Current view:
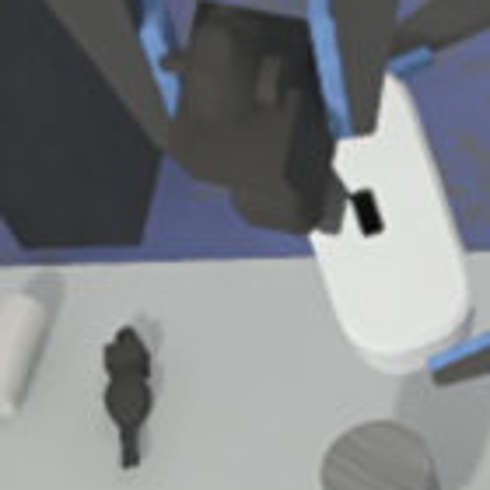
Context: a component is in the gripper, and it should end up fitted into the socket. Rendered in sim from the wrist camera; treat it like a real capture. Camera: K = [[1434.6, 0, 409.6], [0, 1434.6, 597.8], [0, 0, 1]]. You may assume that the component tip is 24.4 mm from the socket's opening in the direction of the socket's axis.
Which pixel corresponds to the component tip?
x=334, y=211
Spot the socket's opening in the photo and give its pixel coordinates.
x=367, y=212
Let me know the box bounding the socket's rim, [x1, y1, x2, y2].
[349, 187, 385, 237]
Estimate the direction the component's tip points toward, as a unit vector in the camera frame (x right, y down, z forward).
[0.12, -0.05, 0.99]
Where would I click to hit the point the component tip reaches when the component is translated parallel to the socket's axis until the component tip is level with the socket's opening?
x=354, y=256
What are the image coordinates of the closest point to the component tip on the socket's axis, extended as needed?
x=349, y=160
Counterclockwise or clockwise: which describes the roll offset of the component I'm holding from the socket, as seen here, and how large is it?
Clockwise, 32.0°.
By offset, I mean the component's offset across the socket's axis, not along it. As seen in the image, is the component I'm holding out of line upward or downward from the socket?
downward
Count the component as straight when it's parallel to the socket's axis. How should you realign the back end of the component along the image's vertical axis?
Tilt it up
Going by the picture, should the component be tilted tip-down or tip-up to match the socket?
tip-down
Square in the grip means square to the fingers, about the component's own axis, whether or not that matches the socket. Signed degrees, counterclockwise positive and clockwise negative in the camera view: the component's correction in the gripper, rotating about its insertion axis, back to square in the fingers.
15.9°
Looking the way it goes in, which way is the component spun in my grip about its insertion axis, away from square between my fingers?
Clockwise
